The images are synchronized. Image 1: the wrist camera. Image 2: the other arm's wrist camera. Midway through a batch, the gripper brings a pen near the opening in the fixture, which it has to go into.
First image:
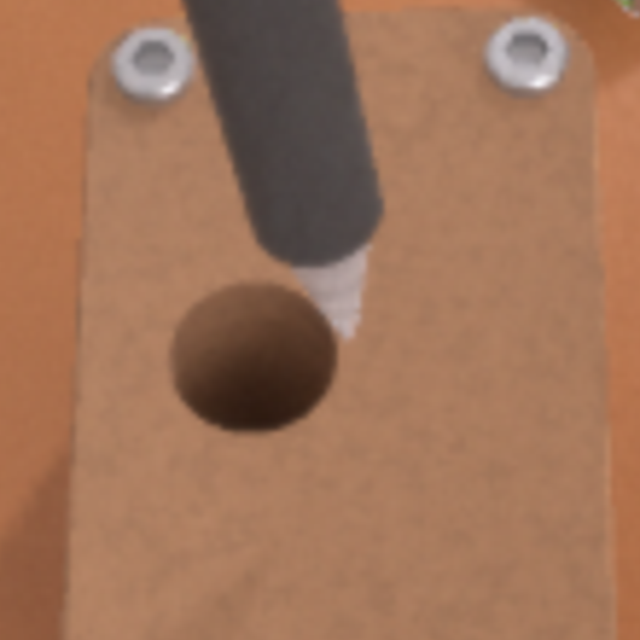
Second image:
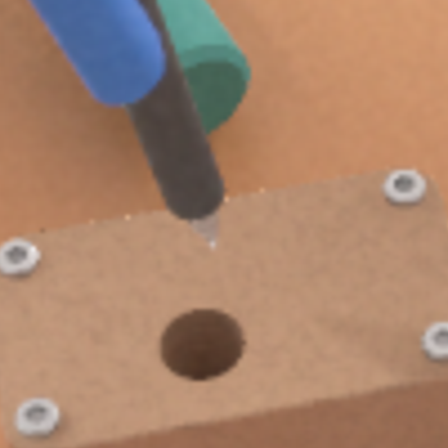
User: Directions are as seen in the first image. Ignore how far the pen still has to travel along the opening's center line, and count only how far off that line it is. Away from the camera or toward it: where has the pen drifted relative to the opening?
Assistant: Toward it

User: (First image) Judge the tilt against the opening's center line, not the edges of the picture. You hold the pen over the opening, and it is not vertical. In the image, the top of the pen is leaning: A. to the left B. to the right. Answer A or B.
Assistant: A

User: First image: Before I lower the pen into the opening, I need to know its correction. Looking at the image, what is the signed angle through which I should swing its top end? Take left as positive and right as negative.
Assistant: -6°

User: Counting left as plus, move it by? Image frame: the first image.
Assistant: 7.1 mm

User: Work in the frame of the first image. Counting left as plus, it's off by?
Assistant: -7.1 mm

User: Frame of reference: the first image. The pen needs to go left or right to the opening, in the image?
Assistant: Left

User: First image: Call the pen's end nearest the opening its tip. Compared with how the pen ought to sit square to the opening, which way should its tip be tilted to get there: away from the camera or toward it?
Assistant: Away from the camera

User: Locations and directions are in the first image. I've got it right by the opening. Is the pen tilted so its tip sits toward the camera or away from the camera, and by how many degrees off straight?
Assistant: Tip toward the camera, 6°
